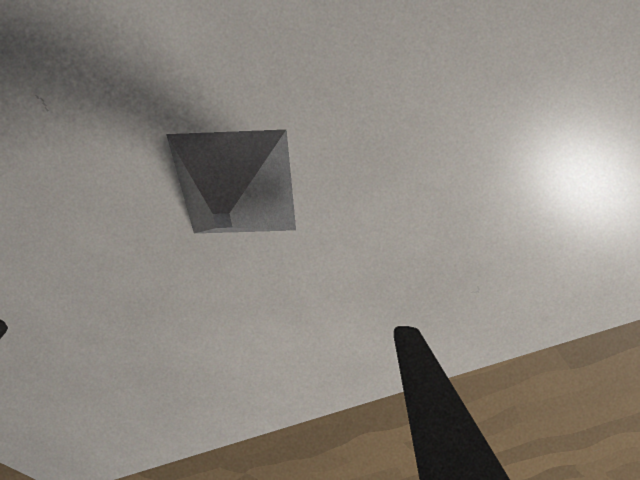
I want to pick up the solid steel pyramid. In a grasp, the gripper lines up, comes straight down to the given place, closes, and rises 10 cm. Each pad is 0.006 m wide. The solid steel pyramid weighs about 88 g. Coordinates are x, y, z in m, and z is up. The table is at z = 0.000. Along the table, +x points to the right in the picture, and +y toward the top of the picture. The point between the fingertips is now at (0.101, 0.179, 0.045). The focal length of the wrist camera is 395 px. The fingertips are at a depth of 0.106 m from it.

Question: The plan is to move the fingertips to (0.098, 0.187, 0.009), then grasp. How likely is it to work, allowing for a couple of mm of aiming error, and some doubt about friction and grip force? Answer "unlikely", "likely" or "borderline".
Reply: borderline

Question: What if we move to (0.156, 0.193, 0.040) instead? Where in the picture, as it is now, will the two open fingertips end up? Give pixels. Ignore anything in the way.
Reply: (206, 275) and (608, 282)

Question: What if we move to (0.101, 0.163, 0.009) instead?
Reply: (91, 281) and (374, 286)

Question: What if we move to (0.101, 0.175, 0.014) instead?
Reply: (72, 264) and (379, 270)
